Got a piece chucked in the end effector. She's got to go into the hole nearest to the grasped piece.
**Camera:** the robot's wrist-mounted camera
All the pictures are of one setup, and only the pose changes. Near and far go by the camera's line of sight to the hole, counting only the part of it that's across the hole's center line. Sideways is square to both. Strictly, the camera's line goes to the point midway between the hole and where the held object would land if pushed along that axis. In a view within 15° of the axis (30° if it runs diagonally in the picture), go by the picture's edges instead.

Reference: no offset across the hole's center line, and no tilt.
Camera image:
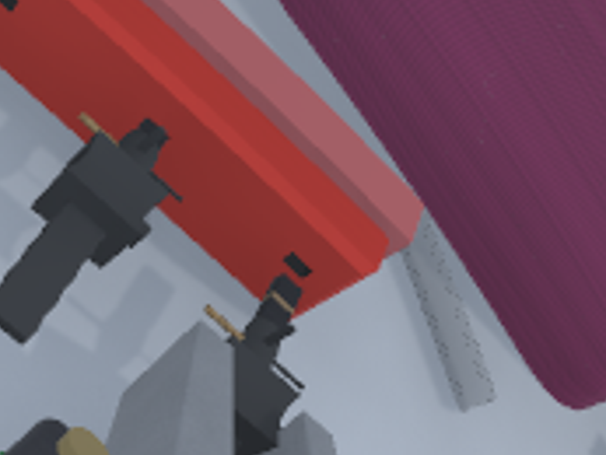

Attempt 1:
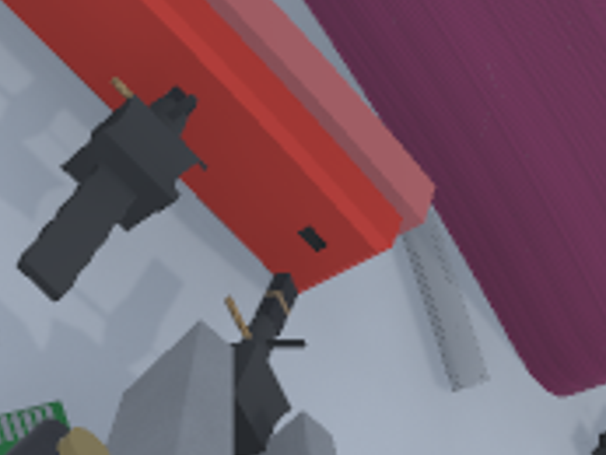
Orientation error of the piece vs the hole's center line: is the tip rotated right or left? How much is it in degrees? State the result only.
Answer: 0.0 deg

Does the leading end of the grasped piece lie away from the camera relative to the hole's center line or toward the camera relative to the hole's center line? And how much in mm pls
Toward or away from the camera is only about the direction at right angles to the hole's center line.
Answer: 1.6 mm away

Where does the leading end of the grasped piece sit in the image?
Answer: (286, 283)

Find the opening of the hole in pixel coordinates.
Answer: (313, 238)

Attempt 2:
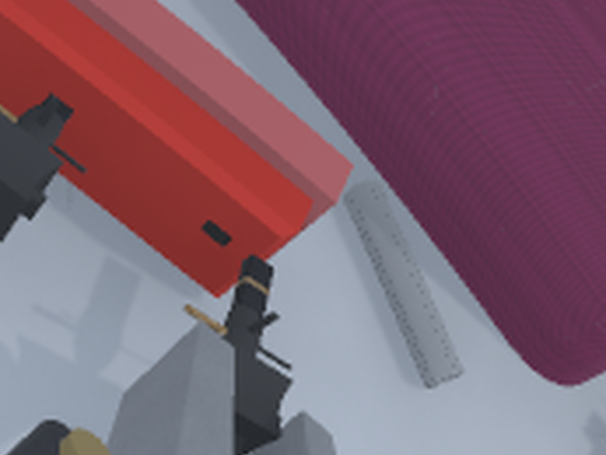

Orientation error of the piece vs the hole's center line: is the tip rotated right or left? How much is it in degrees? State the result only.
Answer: 11.3 deg left

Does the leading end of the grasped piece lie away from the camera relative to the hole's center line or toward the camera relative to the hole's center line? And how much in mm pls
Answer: 0.4 mm away

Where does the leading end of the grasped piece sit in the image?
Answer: (258, 264)

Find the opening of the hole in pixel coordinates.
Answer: (216, 233)
